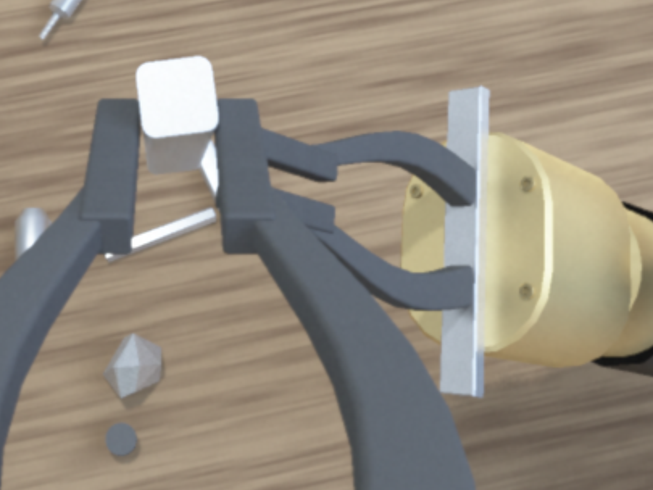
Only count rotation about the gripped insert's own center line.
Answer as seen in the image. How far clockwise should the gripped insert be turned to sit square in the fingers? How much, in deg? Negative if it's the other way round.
7
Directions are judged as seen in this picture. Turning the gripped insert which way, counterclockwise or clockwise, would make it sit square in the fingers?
clockwise
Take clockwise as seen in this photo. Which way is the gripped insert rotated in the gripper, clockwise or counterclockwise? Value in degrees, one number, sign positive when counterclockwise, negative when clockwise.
7
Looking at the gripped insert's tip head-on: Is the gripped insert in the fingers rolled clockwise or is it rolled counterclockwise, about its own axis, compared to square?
clockwise
